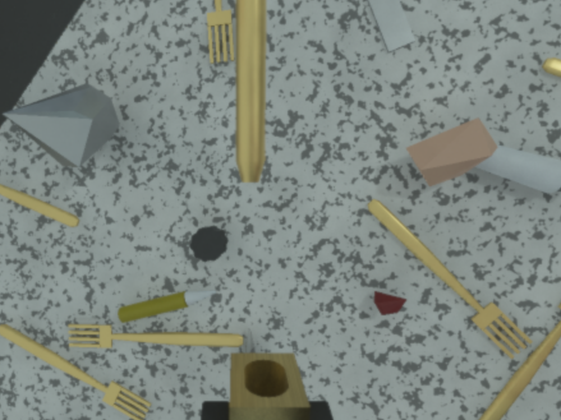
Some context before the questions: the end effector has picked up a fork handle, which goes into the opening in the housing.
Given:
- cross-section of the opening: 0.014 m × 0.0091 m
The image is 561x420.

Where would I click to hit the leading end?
(250, 181)
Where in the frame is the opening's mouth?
(265, 376)
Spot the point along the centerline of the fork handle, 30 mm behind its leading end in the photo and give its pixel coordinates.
(251, 19)
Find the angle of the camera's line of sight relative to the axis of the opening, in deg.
58 degrees
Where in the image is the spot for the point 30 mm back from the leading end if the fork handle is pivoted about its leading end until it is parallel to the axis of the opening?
(251, 19)
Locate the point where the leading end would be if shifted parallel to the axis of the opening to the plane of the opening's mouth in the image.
(249, 377)
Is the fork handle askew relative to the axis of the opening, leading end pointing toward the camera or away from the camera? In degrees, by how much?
0 degrees
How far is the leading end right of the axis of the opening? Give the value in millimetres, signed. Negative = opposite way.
-3
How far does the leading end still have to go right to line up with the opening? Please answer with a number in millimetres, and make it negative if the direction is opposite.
3
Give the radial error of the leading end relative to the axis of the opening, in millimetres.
4 mm
